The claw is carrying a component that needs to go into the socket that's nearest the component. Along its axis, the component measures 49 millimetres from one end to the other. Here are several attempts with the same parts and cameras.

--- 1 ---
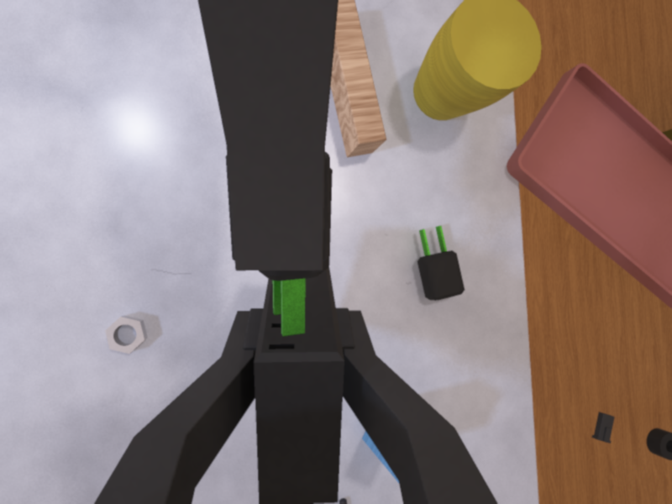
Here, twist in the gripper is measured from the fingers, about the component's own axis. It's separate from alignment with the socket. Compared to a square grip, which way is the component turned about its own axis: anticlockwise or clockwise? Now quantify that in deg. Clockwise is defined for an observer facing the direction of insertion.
anticlockwise, 13.8 degrees
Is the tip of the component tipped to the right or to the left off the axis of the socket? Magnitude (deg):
0.0 degrees
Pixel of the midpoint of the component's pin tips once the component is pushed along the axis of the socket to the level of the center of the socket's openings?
(288, 345)
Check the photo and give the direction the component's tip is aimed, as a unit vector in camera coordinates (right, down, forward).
[-0.03, 0.94, 0.34]

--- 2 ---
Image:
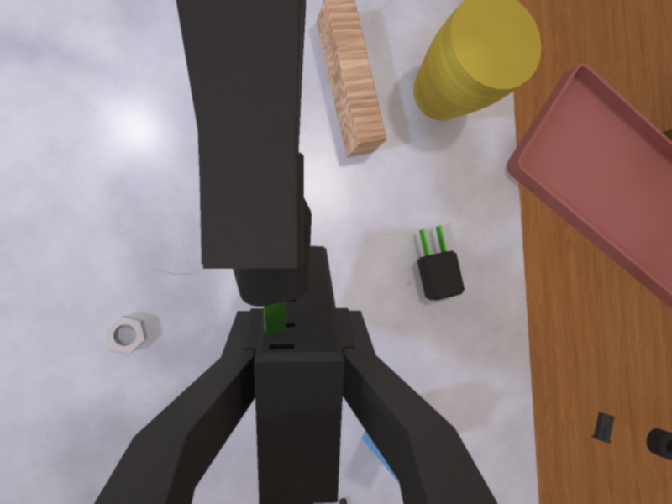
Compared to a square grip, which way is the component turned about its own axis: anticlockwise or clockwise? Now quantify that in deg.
anticlockwise, 17.5 degrees
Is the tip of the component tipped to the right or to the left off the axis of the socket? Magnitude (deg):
right, 0.5 degrees
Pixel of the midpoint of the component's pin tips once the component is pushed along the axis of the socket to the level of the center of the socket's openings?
(270, 325)
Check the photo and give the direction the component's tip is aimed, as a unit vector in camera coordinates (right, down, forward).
[-0.07, 0.73, 0.68]

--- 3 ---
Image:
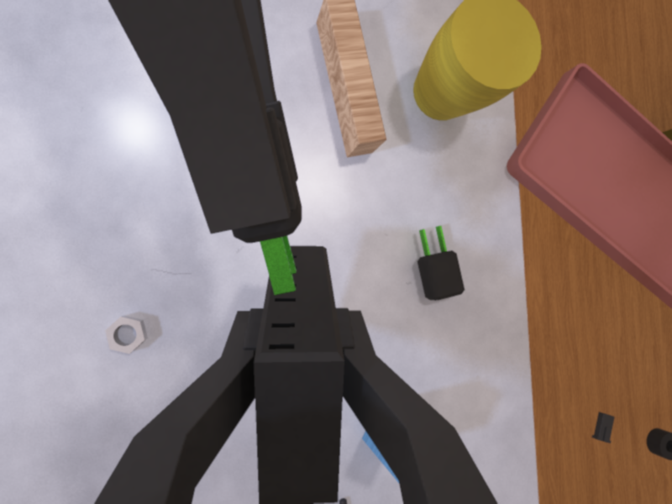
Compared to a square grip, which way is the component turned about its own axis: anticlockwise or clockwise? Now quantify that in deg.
0.0 degrees
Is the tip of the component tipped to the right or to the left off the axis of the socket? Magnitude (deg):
right, 13.1 degrees
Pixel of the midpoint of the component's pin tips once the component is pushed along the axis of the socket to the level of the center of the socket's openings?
(286, 327)
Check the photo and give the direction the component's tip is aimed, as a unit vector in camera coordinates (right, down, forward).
[0.19, 0.91, 0.38]

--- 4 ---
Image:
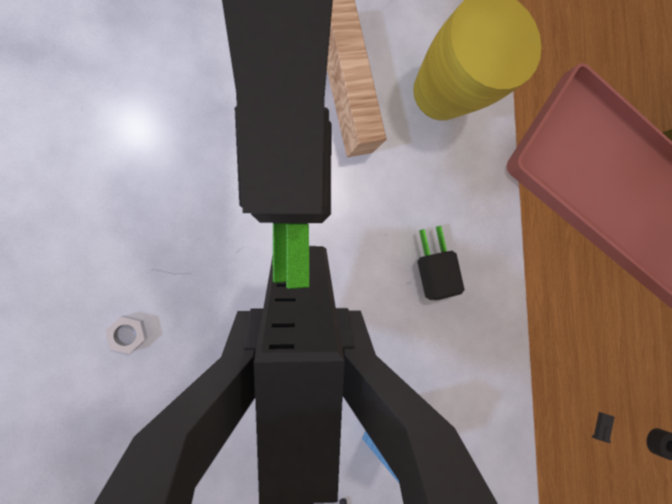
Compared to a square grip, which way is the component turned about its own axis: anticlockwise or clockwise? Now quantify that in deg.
anticlockwise, 21.1 degrees
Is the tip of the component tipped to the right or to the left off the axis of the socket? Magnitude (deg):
0.0 degrees
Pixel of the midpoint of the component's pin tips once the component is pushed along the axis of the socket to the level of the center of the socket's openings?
(290, 336)
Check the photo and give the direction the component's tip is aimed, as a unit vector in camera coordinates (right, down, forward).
[0.00, 1.00, 0.07]

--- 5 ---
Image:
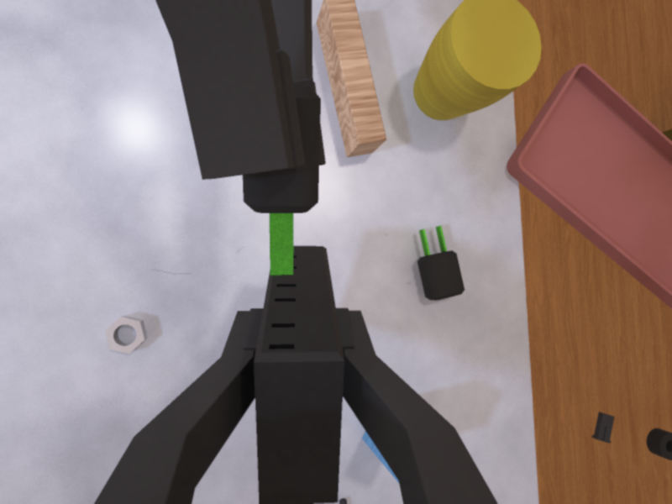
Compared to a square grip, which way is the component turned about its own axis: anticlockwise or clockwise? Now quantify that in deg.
anticlockwise, 15.6 degrees
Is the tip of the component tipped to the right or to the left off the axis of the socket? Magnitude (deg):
left, 0.3 degrees
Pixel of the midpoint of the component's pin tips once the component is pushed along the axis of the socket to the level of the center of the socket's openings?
(281, 338)
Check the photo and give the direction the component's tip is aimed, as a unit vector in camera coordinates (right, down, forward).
[-0.04, 0.94, 0.34]

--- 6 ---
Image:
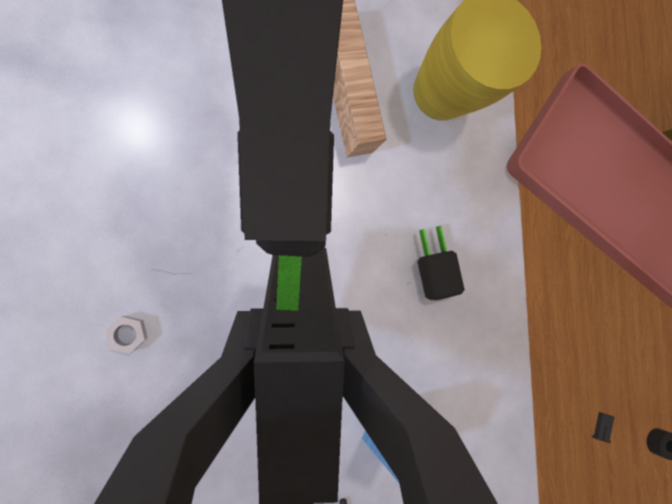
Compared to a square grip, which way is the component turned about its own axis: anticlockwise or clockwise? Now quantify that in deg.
0.0 degrees
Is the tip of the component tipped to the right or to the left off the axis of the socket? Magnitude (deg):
left, 3.1 degrees
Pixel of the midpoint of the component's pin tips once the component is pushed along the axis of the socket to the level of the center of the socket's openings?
(288, 331)
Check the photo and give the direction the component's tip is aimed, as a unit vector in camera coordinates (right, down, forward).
[-0.09, 0.94, 0.34]

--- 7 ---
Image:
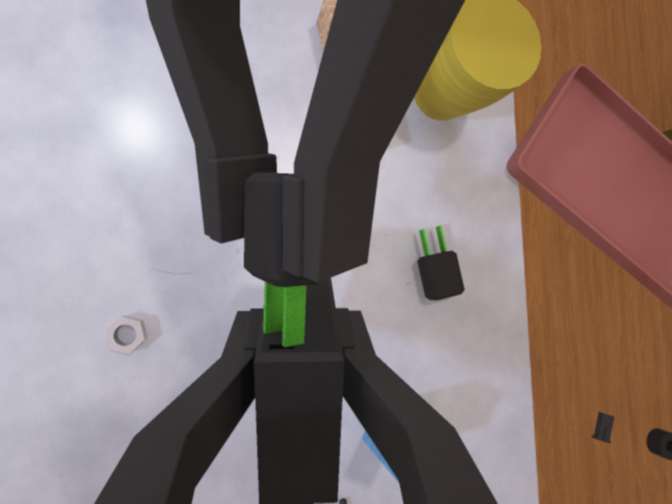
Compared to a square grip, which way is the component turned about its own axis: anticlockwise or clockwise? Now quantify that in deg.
clockwise, 14.0 degrees
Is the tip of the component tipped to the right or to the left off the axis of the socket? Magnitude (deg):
left, 2.3 degrees
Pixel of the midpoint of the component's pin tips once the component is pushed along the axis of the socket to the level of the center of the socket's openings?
(283, 343)
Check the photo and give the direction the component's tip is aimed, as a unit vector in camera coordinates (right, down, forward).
[-0.05, 0.99, 0.14]

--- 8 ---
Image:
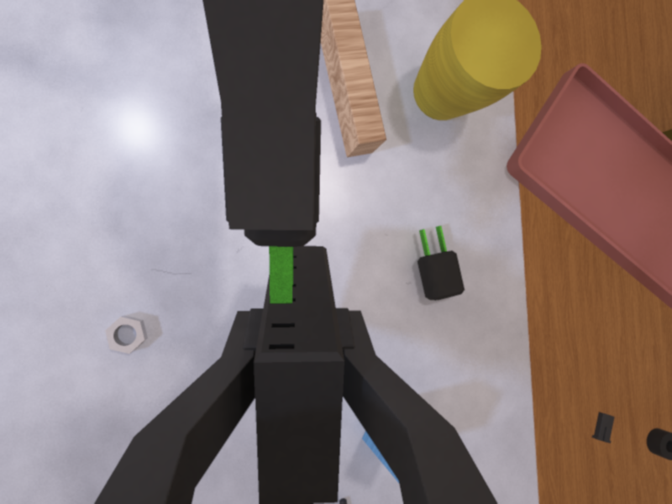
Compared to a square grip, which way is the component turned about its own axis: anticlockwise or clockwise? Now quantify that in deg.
0.0 degrees
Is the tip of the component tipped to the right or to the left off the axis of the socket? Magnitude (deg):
0.0 degrees
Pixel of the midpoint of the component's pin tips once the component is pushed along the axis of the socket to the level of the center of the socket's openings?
(282, 335)
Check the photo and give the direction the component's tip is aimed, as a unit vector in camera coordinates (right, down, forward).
[-0.03, 0.94, 0.34]
